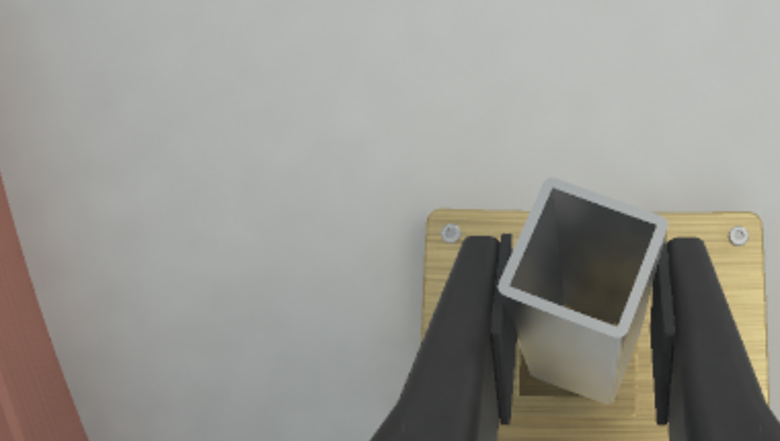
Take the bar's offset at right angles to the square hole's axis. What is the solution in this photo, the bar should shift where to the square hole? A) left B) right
A
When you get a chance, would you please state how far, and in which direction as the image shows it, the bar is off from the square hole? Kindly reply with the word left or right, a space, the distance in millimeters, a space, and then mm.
right 3.2 mm
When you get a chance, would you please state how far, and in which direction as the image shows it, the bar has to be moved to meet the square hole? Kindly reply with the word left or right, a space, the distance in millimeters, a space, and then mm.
left 3.2 mm
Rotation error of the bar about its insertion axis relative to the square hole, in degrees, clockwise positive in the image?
+21.0
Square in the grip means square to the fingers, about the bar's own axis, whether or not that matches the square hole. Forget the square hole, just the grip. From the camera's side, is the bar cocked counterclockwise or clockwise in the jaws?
clockwise
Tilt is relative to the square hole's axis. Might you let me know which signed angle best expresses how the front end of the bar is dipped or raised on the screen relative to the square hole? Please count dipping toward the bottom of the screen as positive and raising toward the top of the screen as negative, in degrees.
+7.7°
